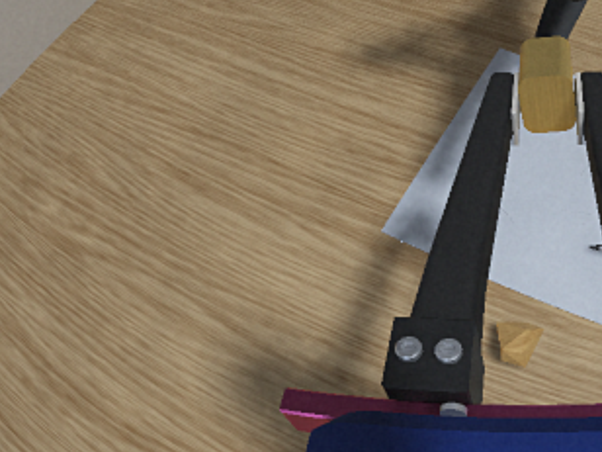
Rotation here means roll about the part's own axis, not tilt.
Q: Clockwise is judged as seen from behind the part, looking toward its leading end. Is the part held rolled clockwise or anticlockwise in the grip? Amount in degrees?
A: 5° anticlockwise
